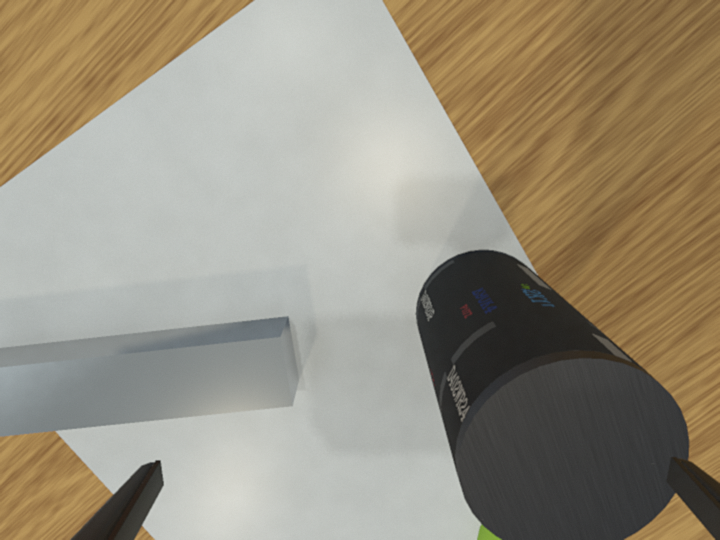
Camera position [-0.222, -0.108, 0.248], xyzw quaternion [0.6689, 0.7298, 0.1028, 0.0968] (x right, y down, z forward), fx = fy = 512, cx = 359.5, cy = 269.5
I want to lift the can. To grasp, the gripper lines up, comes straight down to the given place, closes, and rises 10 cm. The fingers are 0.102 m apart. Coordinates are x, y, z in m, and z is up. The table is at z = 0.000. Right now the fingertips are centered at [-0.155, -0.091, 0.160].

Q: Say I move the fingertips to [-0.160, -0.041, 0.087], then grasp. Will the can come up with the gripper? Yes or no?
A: No
